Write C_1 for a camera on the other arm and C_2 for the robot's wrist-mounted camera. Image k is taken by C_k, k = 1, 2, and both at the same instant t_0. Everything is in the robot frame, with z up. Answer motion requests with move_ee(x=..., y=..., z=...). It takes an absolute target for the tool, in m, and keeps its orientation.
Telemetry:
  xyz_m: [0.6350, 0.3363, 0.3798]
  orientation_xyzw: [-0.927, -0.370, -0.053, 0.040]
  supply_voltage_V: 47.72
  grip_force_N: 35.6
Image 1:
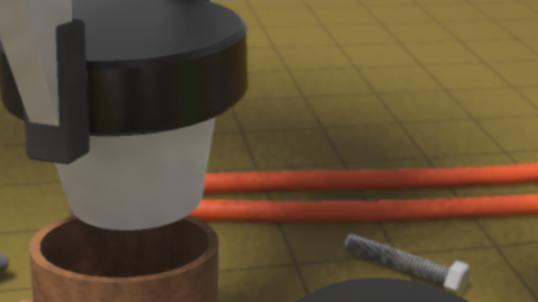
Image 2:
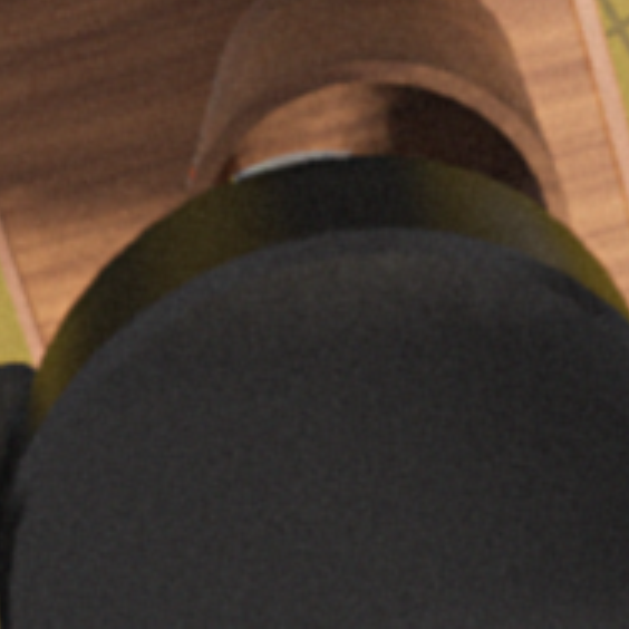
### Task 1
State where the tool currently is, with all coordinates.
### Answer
[0.6350, 0.3363, 0.3798]
